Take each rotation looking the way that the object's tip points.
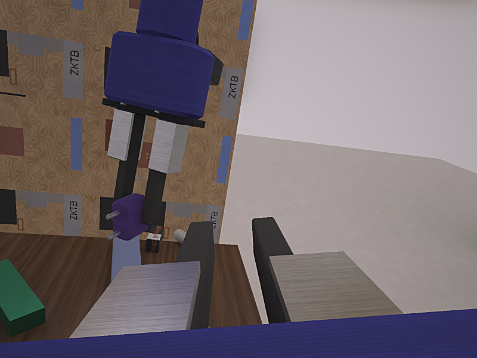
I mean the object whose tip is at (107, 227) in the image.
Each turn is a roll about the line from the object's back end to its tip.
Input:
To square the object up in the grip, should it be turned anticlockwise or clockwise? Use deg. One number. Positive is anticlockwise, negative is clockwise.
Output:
+5
